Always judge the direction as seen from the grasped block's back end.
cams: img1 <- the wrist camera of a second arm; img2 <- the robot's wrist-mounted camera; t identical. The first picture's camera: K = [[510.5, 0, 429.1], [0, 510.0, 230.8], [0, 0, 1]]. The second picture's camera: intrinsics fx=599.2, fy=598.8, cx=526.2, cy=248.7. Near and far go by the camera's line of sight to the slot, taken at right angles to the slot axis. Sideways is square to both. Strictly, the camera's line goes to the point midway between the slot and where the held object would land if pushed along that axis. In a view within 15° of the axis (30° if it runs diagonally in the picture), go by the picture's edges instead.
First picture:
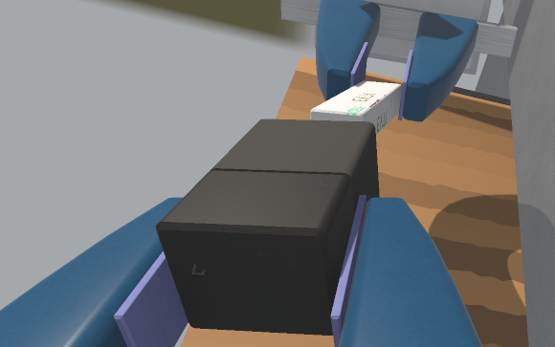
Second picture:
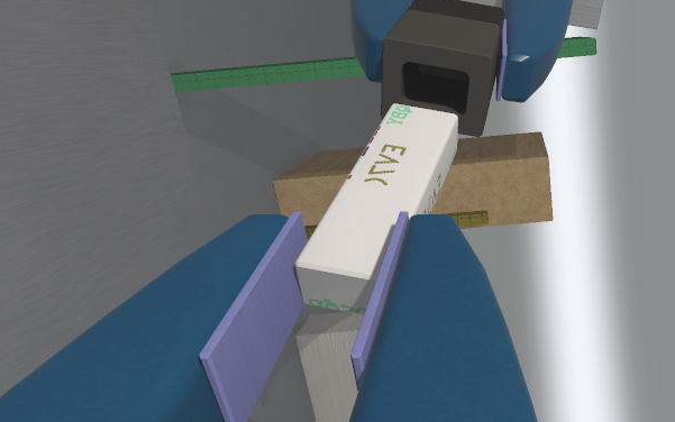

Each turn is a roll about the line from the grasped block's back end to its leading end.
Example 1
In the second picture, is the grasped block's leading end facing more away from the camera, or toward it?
Away
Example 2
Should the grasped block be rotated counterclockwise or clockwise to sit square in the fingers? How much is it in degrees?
Counterclockwise, 5.9°
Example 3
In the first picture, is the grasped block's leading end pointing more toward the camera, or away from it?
Toward
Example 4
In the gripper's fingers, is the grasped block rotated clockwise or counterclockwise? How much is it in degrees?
Clockwise, 5.9°
